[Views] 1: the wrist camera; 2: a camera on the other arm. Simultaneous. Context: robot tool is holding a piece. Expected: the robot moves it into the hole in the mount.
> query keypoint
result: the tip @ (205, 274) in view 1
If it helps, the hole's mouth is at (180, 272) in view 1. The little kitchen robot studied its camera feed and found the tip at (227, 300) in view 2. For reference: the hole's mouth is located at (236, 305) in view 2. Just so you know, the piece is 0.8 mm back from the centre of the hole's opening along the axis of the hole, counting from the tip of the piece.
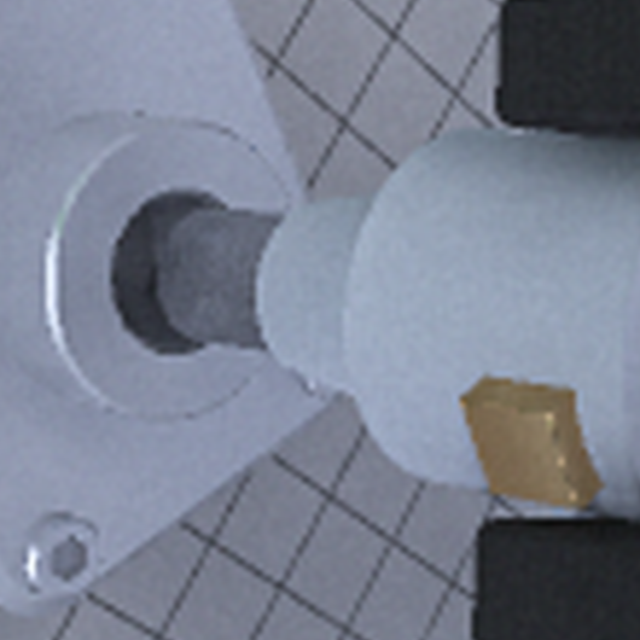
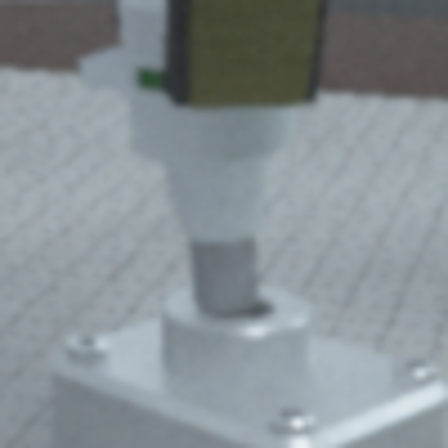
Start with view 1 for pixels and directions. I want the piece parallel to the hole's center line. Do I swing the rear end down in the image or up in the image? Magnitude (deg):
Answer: 4° down

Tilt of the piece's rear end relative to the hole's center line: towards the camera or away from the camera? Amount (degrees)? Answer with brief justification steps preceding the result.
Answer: Tip at (205, 274)
30 mm back along its center line: (542, 316)
If it were straight, that would be at (497, 338)
The difference has a component of 42.2 px away from the camera
At about 11.93 px/mm, that's 42.2 / 11.93 = 3.5 mm
Its rear end leans asin(3.5 / 30) = 7° that way, so its tip points towards the camera
Answer: 7° away

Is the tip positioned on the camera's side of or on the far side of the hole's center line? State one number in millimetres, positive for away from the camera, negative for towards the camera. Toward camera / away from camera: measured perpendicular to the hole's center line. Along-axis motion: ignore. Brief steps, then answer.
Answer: View 1: tip at (205, 274), hole at (180, 272)
View 2: tip at (227, 300), hole at (236, 305)
Let g be the gap along the axis, d the offset away from view 1's camera, and s the offset downward in view 1
s ≈ -0.2 mm
In view 1 it looks 1.6 mm out along the axis: 0.58 g + 0.81 d = 1.6
In view 2 it looks 0.6 mm out along the axis: 0.95 g - 0.05 d + 0.31 s = 0.6
Solving: g = 0.8 mm, d = 1.4 mm
Answer: 1.4
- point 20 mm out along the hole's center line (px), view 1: (363, 313)
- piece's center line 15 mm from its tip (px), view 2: (219, 200)
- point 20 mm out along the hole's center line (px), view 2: (242, 167)
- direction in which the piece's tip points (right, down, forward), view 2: [0.10, 0.91, 0.41]
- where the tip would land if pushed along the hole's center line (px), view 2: (226, 306)
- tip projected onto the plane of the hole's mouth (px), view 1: (198, 272)

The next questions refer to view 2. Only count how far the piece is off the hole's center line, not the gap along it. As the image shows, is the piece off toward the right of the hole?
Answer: No
